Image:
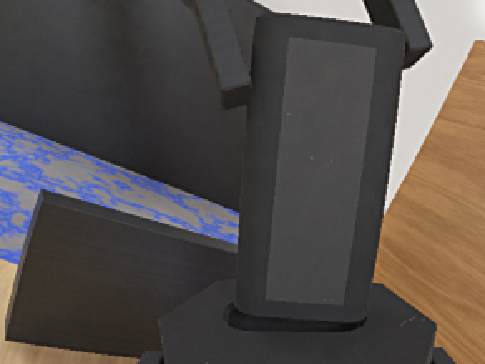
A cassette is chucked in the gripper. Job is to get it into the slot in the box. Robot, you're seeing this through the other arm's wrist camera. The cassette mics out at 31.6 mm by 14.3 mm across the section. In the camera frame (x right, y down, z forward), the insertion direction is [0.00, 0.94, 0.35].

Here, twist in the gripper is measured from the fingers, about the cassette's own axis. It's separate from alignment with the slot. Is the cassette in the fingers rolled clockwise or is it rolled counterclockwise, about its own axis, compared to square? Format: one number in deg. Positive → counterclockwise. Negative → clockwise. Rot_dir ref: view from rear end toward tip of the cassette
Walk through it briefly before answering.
Across its tip, its midline runs from (237, 303) to (361, 312)
Square in the fingers, that would run from (238, 308) to (358, 307)
So it's rolled about 10° clockwise
Answer: -10
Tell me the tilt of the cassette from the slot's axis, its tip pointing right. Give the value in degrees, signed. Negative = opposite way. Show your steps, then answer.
Tip at (300, 308)
50 mm back along its center line: (324, 92)
If it were straight, that would be at (301, 91)
The difference has a component of 22.7 px right
At about 4.76 px/mm, that's 22.7 / 4.76 = 4.8 mm
Its rear end leans asin(4.8 / 50) = 6° that way, so its tip points left
Answer: -6
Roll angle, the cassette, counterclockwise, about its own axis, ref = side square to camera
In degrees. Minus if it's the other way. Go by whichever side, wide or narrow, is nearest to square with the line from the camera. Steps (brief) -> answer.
Across its tip, its midline runs from (237, 303) to (361, 312)
Square to the camera, that would run from (238, 300) to (362, 315)
So it's rolled about 6° counterclockwise
Answer: +6
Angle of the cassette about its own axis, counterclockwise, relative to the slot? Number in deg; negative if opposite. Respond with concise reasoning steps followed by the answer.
Across its tip, its midline runs from (237, 303) to (361, 312)
Matched to the slot, that would run from (238, 301) to (362, 314)
So it's rolled about 4° counterclockwise
Answer: +4
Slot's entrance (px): (294, 313)
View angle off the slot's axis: 62°
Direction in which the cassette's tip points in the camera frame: [-0.09, 0.94, 0.34]
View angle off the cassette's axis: 64°
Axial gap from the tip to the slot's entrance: 2.7 mm
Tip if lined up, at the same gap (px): (294, 303)
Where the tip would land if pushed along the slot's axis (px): (300, 318)
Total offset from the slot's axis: 2.8 mm
